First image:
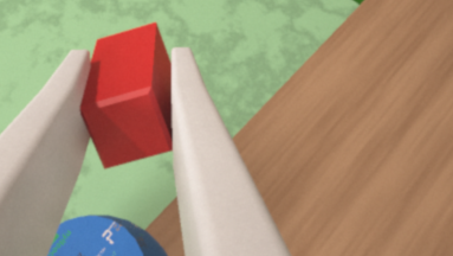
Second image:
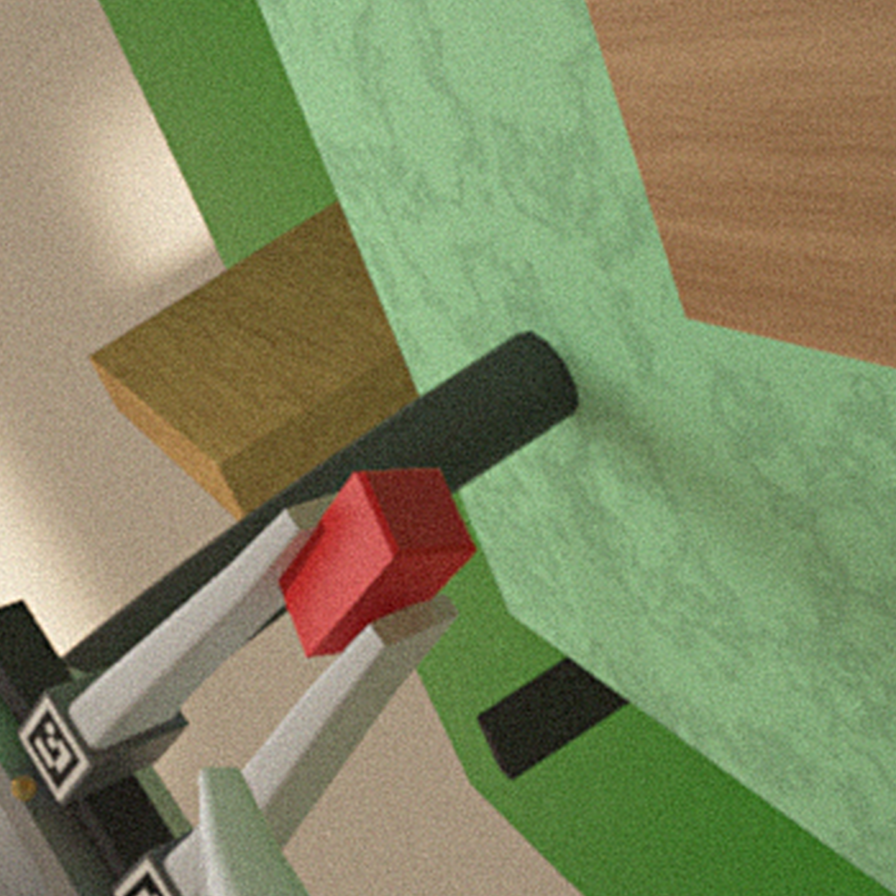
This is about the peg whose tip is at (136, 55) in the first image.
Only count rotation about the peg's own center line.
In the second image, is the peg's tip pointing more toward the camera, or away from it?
Toward
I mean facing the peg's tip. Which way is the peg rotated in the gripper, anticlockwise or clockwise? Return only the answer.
Clockwise
